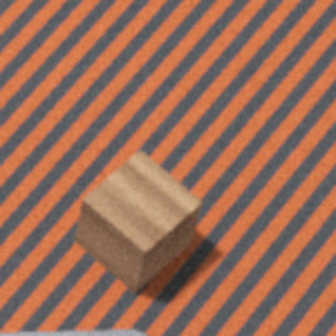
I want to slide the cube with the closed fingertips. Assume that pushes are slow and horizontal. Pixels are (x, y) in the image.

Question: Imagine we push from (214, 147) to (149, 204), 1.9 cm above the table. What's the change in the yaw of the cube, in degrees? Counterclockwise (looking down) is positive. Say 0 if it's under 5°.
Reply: 0
